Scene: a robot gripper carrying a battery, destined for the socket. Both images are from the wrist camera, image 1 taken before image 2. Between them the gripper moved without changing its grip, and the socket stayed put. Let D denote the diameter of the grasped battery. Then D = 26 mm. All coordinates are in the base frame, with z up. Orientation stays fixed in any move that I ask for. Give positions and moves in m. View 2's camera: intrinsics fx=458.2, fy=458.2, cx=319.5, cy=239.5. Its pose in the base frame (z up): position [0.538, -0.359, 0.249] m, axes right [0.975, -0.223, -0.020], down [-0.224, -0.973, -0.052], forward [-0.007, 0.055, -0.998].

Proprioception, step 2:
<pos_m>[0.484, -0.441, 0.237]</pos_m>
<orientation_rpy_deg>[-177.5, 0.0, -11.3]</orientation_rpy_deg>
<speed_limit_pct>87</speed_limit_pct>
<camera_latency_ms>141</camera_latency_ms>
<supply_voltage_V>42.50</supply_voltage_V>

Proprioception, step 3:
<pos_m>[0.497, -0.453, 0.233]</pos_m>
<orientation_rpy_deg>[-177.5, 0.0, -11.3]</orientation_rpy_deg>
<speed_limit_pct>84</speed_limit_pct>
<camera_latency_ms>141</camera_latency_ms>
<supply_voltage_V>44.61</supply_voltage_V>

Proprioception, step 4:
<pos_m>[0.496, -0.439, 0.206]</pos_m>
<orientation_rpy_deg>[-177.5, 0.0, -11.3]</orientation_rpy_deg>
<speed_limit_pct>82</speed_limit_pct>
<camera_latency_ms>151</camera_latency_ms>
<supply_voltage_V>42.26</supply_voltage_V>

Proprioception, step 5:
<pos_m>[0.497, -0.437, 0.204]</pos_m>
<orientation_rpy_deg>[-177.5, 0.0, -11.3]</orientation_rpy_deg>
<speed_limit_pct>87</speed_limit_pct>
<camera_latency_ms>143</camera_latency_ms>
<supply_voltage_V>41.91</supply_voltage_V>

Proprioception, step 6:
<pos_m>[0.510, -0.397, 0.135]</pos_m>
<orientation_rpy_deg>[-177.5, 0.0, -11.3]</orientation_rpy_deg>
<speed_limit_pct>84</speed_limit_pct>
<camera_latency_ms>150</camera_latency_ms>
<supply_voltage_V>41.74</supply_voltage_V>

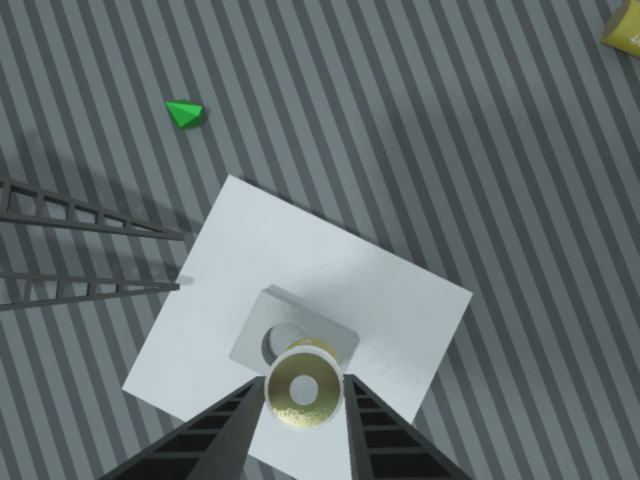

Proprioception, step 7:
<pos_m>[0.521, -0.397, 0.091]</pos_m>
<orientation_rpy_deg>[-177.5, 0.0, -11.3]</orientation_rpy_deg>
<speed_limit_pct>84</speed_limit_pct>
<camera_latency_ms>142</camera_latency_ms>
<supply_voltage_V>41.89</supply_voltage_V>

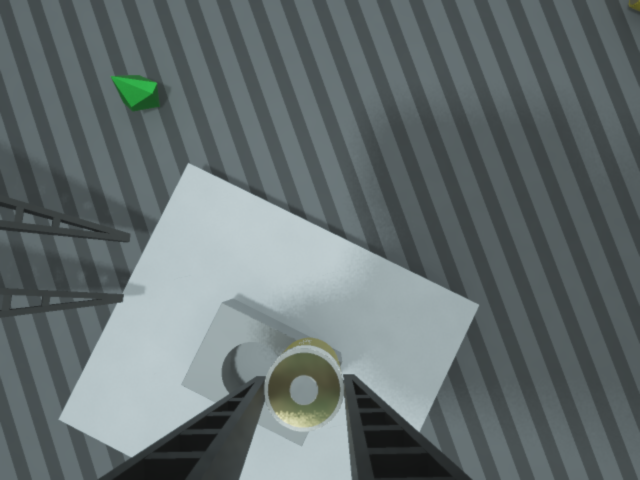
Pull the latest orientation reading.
[-177.5, 0.0, -11.3]

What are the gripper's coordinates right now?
[0.521, -0.397, 0.091]

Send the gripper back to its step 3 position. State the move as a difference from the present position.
[-0.024, -0.056, 0.142]
